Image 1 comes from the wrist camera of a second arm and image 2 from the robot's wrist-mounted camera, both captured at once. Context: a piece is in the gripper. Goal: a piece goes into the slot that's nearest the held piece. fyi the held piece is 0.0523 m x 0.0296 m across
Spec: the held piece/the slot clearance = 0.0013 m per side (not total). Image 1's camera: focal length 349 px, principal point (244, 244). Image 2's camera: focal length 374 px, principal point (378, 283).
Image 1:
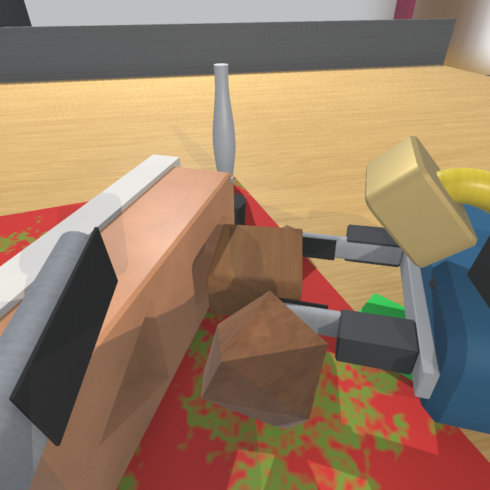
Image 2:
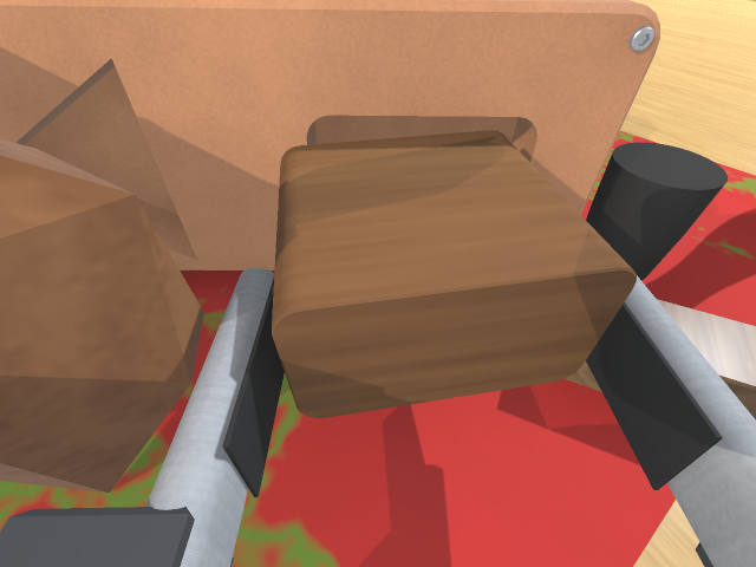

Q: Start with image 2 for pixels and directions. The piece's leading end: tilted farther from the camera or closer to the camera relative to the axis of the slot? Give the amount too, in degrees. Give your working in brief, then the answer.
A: If it were straight, the piece would be seen about 31° from end-on
It's seen about 33° from end-on
Its tail end leans 33 - 31 = 2° farther from the camera, so its leading end points closer to the camera
So: Closer, 2°
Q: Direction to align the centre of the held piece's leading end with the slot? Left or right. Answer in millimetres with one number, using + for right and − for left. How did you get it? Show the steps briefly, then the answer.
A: Leading end at (395, 196), slot at (418, 180)
Gap along the axis ≈ 6.1 mm
Pushed straight in, it lands at (394, 183)
Its miss has a component of 23.7 px left
Scale that way ≈ 3.89 px/mm
Offset = 23.7 / 3.89 = 6.1 mm
So: +6.1
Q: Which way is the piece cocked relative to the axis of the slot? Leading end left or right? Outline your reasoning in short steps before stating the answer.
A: Leading end at (395, 196)
30 mm back along its center line: (426, 278)
If it were straight, that would be at (403, 279)
The difference has a component of 23.0 px right
At about 5.27 px/mm, that's 23.0 / 5.27 = 4.4 mm
Its tail end leans asin(4.4 / 30) = 8° that way, so its leading end points left
So: Left
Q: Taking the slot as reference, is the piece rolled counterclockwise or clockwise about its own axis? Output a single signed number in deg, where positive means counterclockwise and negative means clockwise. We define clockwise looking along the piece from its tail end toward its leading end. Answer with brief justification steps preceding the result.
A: Across its leading end, its midline runs from (288, 206) to (496, 186)
Matched to the slot, that would run from (288, 204) to (496, 188)
So it's rolled about 1° counterclockwise
So: +1
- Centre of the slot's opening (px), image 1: (211, 257)
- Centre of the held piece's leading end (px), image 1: (218, 266)
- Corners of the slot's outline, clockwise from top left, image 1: (225, 211), (227, 253), (196, 308), (190, 263)
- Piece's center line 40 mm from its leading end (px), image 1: (287, 271)
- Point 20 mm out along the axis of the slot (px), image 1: (243, 263)
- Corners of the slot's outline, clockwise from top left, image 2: (303, 115), (544, 117), (508, 231), (317, 231)
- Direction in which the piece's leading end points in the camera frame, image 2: [-0.16, -0.69, 0.71]
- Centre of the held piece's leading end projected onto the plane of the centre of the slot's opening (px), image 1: (208, 264)
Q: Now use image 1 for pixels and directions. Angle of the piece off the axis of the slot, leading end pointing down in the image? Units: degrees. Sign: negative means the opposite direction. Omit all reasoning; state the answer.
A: +5
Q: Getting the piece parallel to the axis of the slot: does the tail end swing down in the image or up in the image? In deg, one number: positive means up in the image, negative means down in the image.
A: -5
